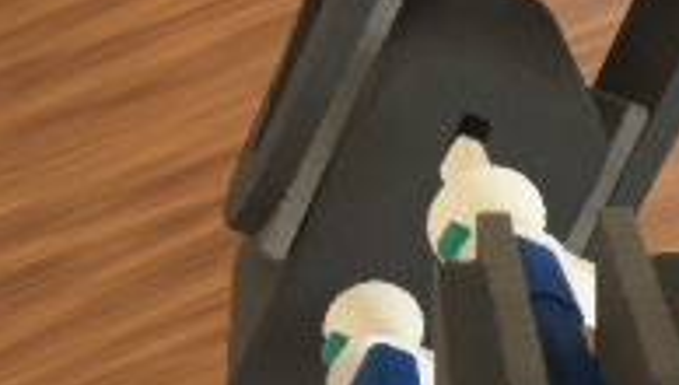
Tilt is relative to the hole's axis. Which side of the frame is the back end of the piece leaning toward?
Right
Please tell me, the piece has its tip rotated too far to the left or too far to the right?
Too far to the left.
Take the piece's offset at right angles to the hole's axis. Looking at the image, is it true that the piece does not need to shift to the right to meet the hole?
No
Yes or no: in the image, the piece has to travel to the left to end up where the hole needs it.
No
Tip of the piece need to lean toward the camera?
No
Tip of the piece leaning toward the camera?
Yes
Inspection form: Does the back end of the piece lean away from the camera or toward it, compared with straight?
The back end leans 2° away from the camera.
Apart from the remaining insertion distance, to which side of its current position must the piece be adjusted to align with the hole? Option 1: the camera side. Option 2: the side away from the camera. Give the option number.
2
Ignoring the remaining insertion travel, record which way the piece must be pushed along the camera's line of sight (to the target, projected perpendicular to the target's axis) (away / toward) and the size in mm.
Away, 2 mm
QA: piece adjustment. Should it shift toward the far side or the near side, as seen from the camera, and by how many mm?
Far side, 2 mm
